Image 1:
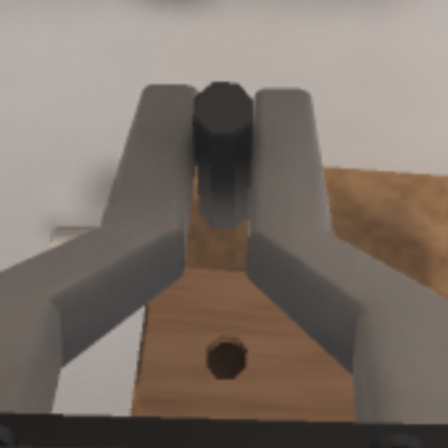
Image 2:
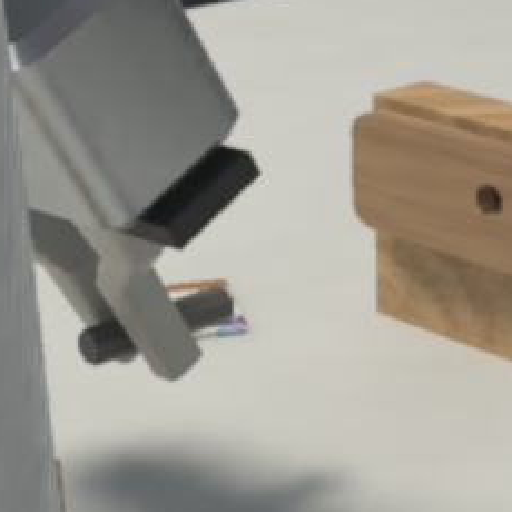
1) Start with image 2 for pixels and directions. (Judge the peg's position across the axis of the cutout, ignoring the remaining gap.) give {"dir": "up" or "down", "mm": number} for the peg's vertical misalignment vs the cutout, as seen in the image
{"dir": "down", "mm": 3.1}
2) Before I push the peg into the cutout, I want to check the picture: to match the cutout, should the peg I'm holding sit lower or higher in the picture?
higher
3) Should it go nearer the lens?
Yes
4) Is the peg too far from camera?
Yes
